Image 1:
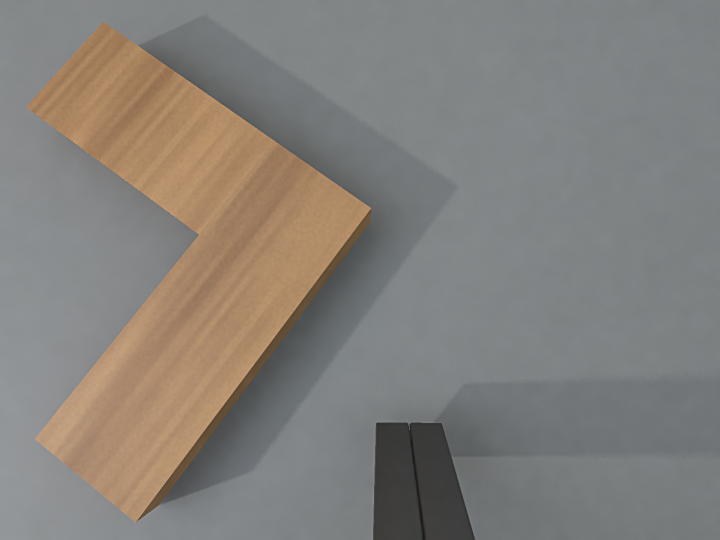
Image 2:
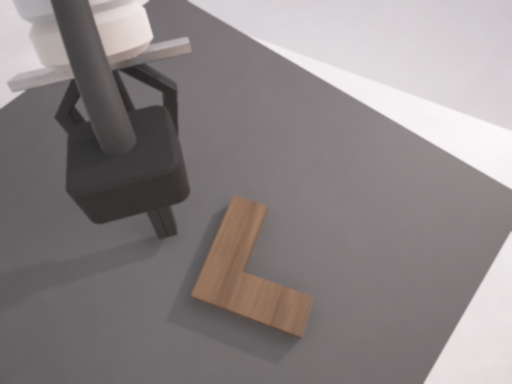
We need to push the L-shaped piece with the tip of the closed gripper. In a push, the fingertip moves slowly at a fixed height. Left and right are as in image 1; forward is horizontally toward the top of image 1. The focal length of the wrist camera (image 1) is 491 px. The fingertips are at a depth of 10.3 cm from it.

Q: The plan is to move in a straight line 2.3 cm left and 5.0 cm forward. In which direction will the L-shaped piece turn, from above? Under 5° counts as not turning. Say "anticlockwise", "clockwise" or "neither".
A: anticlockwise
